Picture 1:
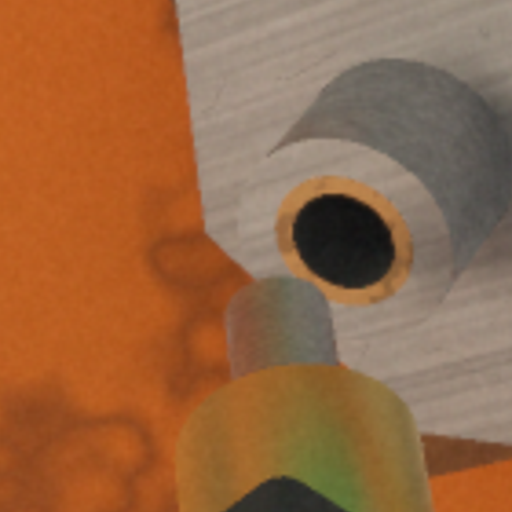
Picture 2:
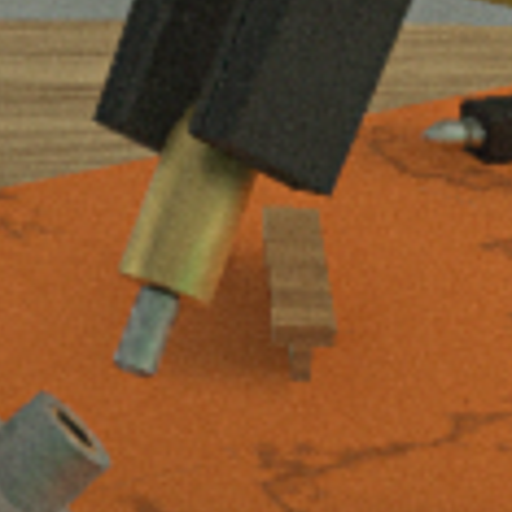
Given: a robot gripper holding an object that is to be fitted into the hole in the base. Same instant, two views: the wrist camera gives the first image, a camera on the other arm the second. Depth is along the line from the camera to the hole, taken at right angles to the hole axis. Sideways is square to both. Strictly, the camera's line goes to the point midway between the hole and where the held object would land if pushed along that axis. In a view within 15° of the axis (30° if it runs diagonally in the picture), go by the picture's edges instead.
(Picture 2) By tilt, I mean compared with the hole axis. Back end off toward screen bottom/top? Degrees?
Toward screen top, 27°
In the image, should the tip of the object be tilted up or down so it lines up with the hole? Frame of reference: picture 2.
up
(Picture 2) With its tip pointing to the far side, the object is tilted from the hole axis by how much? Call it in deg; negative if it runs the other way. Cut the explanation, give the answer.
-13
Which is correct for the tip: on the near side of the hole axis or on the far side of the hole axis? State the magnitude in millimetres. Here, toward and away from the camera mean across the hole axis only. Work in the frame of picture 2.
1.6 mm to the near side
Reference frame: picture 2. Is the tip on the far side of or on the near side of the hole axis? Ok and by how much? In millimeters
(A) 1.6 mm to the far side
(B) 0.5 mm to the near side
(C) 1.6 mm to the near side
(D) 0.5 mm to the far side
C
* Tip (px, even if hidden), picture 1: [275, 304]
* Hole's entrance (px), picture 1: [343, 241]
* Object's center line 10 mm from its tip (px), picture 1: [294, 439]
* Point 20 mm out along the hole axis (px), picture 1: [198, 426]
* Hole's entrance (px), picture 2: [74, 428]
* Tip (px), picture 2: [131, 373]
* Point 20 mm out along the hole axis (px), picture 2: [193, 318]
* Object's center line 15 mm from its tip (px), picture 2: [174, 259]
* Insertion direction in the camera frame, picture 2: [-0.73, 0.68, 0.07]
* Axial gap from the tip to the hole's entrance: 10.1 mm
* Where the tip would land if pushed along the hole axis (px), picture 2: [71, 429]
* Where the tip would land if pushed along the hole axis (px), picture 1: [345, 216]
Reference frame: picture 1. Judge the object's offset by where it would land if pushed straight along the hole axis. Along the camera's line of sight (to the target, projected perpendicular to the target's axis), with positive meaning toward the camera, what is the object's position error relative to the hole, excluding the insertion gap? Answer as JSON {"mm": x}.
{"mm": 1.4}
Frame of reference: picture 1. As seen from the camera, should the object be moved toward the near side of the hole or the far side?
far
